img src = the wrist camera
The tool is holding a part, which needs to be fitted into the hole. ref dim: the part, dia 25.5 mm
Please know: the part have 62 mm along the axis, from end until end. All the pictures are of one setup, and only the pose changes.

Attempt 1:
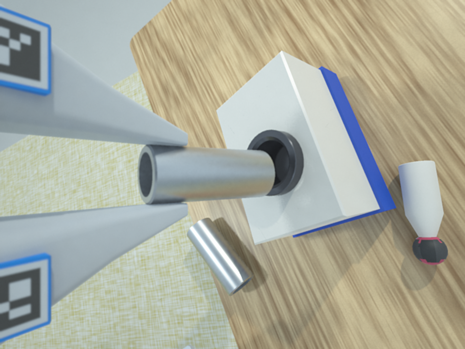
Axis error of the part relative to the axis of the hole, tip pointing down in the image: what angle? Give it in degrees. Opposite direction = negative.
-1
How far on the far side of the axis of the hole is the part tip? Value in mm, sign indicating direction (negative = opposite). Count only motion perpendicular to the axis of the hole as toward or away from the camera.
-6
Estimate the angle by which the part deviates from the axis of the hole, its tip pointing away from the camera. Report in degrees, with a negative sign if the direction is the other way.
-9
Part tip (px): [258, 173]

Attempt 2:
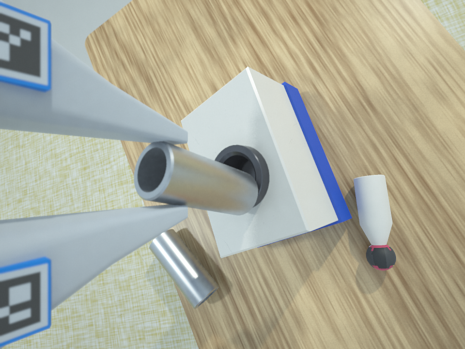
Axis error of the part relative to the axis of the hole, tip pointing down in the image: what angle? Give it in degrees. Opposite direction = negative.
12
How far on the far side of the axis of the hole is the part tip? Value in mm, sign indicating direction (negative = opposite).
-5
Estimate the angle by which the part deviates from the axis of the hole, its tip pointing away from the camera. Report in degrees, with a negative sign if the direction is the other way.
1
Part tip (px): [239, 193]

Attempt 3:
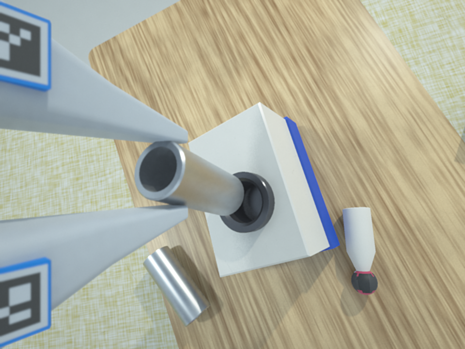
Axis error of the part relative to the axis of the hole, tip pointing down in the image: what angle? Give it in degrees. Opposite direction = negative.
8
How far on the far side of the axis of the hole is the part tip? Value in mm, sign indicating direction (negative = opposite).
2
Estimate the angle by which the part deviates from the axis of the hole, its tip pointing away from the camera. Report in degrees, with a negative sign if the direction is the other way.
8
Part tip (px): [224, 194]

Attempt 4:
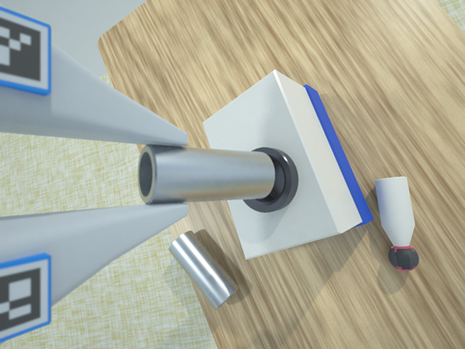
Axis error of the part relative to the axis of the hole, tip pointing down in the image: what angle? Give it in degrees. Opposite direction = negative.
1
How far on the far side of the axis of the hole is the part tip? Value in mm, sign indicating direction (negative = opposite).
-7
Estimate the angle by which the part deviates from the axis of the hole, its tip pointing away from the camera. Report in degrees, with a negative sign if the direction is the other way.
-18
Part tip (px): [258, 175]

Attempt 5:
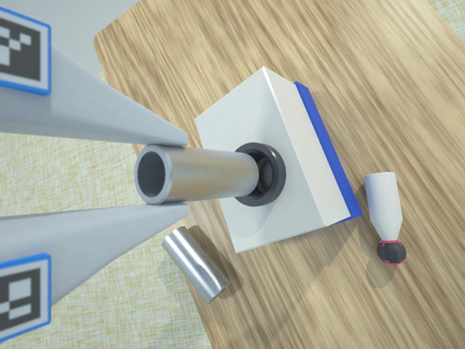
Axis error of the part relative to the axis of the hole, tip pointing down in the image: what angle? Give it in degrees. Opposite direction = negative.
0
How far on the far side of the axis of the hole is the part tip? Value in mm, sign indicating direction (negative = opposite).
0
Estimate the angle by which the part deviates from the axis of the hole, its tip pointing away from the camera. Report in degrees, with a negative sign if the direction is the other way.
0
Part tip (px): [240, 174]

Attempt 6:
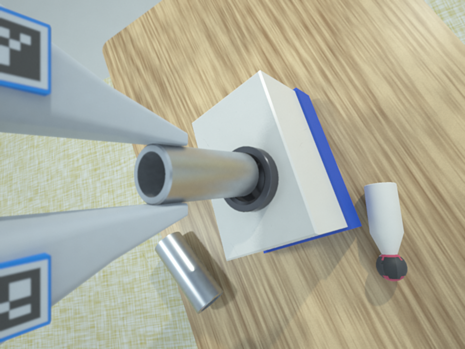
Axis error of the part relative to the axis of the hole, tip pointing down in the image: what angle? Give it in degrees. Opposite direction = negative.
-3
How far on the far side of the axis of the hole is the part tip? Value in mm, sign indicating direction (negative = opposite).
-1
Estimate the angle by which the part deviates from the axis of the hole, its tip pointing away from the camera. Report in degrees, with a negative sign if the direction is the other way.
3
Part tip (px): [240, 174]

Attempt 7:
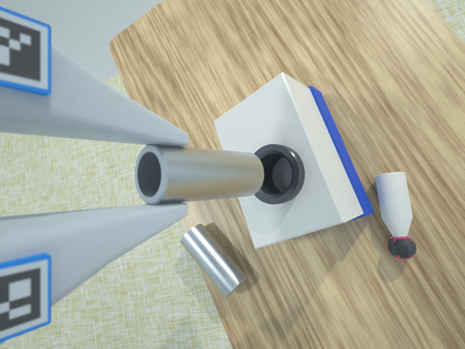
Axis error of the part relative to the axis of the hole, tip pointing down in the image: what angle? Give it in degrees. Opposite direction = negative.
0
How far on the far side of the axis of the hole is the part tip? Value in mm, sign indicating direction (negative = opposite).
0
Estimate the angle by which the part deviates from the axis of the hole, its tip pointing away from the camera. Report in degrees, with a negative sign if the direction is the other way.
-5
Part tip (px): [246, 174]

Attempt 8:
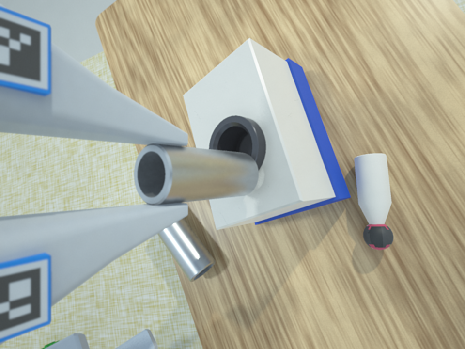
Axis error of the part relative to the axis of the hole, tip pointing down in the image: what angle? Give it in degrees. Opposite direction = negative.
0
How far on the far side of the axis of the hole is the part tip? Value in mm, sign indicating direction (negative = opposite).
-9
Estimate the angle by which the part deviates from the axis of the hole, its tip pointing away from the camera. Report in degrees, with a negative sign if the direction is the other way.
3
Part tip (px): [240, 174]
